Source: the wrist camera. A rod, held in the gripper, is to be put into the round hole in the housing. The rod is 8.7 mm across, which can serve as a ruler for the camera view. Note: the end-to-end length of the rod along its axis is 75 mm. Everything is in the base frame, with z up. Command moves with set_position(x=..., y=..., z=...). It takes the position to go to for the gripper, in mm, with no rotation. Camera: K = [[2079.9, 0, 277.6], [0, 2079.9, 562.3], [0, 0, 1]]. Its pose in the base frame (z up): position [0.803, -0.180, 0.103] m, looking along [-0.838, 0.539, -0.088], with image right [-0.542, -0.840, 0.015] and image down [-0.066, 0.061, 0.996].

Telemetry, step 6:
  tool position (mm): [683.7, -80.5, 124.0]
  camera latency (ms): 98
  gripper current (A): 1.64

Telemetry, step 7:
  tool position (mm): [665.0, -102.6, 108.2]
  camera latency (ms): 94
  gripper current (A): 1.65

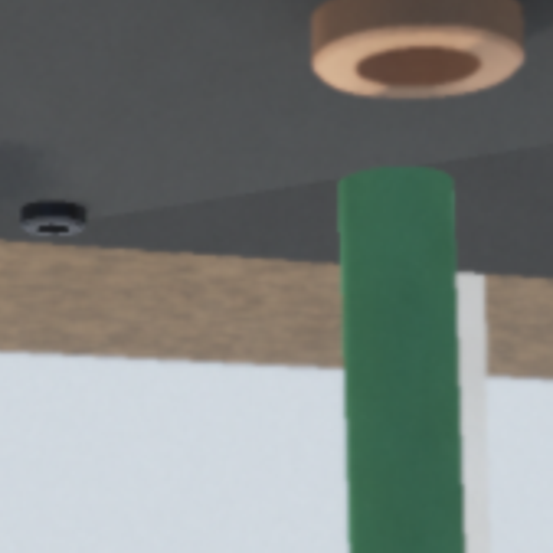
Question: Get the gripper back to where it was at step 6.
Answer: set_position(x=683.7, y=-80.5, z=124.0)
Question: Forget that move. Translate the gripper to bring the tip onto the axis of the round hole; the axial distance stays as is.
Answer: set_position(x=673.7, y=-109.5, z=108.2)
